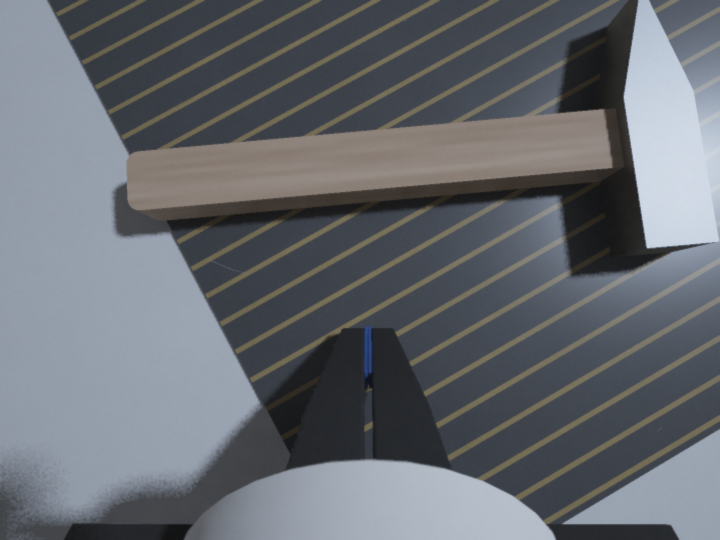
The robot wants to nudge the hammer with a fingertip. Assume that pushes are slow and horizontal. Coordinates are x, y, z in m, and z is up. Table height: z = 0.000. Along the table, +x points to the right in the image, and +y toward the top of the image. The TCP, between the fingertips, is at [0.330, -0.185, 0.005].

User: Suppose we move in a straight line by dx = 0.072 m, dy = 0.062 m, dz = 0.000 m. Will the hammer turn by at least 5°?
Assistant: Yes.
